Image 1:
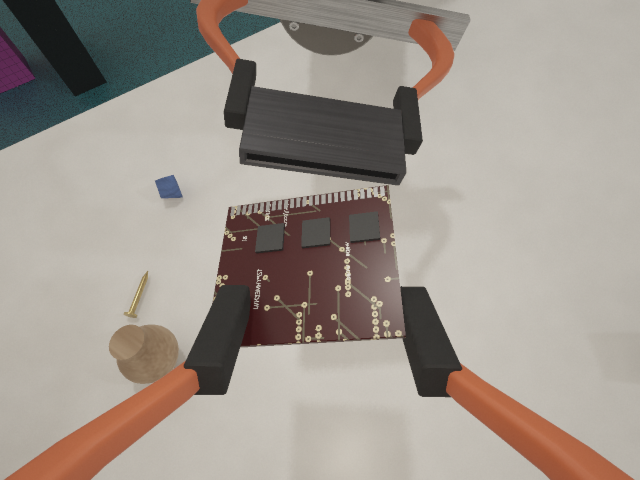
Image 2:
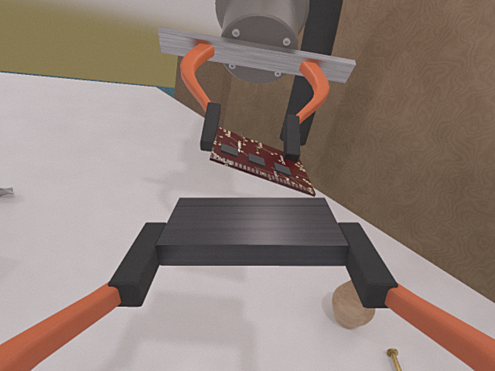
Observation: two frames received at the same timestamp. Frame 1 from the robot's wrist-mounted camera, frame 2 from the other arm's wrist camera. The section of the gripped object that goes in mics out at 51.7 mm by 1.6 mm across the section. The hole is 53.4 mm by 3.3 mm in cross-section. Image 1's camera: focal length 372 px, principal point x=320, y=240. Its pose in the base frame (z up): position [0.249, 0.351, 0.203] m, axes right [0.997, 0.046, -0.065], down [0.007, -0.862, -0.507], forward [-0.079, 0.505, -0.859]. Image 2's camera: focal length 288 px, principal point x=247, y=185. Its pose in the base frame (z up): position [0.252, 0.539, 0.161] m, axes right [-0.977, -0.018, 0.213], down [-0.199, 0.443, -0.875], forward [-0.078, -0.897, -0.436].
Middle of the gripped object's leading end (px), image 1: x=305, y=197
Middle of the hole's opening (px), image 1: x=323, y=167
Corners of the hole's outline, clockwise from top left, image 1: x=246, y=154, x=398, y=175, x=395, y=180, x=246, y=160
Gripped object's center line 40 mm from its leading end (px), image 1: x=301, y=320
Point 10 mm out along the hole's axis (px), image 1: x=322, y=190
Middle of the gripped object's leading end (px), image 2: x=264, y=178
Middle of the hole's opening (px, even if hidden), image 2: x=251, y=206
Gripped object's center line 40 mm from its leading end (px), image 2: x=259, y=147
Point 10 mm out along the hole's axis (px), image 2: x=251, y=195
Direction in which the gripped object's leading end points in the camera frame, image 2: [0.02, 0.47, -0.89]
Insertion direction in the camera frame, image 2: [-0.01, 0.42, -0.91]
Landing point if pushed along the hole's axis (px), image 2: x=266, y=195
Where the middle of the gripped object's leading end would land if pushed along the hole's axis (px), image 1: x=309, y=155
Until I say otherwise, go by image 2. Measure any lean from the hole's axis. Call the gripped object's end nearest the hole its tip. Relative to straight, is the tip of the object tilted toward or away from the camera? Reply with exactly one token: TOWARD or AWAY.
AWAY
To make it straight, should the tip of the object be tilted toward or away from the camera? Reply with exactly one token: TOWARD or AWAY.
TOWARD
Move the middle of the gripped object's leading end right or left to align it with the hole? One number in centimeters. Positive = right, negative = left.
-0.60
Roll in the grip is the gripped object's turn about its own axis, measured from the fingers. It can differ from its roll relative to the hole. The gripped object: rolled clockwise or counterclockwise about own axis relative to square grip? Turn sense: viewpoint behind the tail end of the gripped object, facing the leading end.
Counterclockwise
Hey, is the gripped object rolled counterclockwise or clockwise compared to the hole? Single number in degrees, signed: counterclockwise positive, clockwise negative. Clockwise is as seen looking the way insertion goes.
22
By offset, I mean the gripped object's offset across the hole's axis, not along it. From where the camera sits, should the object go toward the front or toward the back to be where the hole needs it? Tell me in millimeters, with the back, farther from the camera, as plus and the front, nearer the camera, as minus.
+4.8 mm
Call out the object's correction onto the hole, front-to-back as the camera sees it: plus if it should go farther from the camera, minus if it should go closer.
+4.8 mm
